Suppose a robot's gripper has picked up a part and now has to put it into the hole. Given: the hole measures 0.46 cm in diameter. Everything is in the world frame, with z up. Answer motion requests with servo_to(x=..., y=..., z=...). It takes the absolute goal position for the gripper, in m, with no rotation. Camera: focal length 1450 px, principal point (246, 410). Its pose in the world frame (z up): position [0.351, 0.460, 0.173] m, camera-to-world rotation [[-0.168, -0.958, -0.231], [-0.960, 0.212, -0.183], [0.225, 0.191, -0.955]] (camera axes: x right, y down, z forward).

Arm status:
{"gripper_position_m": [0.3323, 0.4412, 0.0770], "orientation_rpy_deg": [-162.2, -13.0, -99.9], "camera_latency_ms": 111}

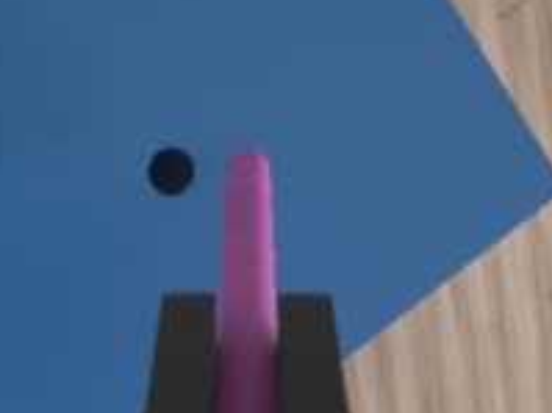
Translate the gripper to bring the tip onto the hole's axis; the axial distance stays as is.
servo_to(x=0.3328, y=0.4463, z=0.0770)
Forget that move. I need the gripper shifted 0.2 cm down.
servo_to(x=0.3323, y=0.4412, z=0.0750)
